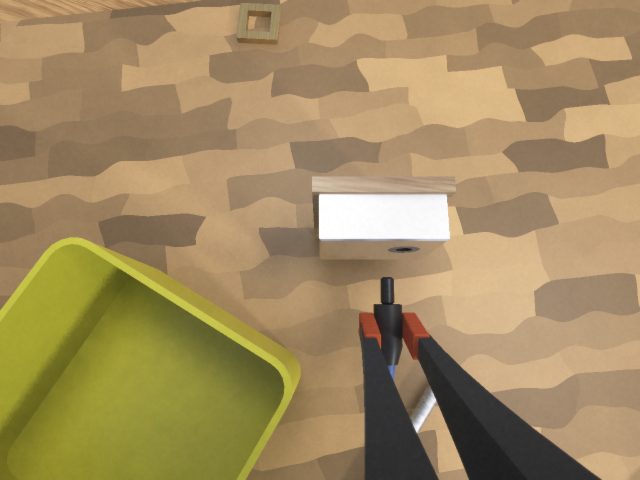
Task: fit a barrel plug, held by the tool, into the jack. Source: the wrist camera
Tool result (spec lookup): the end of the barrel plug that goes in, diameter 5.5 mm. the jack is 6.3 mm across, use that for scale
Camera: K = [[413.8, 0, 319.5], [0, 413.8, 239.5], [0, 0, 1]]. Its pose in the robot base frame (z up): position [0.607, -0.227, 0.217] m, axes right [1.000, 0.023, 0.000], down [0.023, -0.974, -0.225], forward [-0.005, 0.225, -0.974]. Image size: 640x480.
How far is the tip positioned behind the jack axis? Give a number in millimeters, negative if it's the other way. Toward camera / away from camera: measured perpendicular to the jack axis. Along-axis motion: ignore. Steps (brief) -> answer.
Tip at (387,277), jack at (403,249)
Gap along the axis ≈ 9.5 mm
Pushed straight in, it lands at (386,254)
Its miss has a component of 4.2 px away from the viewer
Scale that way ≈ 0.48 px/mm
Offset = 4.2 / 0.48 = 8.8 mm
Answer: 8.8
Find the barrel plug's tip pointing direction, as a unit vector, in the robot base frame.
[-0.02, 0.99, 0.12]
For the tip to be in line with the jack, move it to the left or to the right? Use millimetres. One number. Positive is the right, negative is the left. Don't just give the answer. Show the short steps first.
Tip at (387,277), jack at (403,249)
Gap along the axis ≈ 9.5 mm
Pushed straight in, it lands at (386,254)
Its miss has a component of 17.7 px to the left
Scale that way ≈ 2.52 px/mm
Offset = 17.7 / 2.52 = 7.0 mm
Answer: 7.0
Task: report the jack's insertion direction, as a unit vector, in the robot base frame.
[-0.02, 1.00, 0.00]
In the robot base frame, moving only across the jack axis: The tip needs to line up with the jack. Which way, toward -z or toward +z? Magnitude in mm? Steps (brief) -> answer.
Move to the right ≈ 7.0 mm, along [0.98, 0.02, 0.18]
Move away from the viewer ≈ -8.6 mm, along [0.18, 0.00, -0.98]
z: 7.0 × 0.18 + -8.6 × -0.98 = 9.7 mm
Answer: +z, 9.7 mm
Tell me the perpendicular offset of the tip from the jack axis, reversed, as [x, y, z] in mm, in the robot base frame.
[5.3, 0.1, 9.8]
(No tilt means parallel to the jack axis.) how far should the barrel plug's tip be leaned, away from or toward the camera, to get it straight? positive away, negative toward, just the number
+7°
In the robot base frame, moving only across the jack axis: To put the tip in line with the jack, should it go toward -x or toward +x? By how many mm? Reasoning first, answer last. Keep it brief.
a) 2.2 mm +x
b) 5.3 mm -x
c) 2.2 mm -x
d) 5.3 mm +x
Move to the right ≈ 7.0 mm, along [0.98, 0.02, 0.18]
Move away from the viewer ≈ -8.6 mm, along [0.18, 0.00, -0.98]
x: 7.0 × 0.98 + -8.6 × 0.18 = 5.3 mm
Answer: d
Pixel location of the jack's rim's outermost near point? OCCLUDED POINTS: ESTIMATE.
(403,248)
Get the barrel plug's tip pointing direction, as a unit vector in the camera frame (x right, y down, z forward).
[0.00, -0.99, 0.11]
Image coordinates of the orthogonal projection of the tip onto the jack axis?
(404,273)
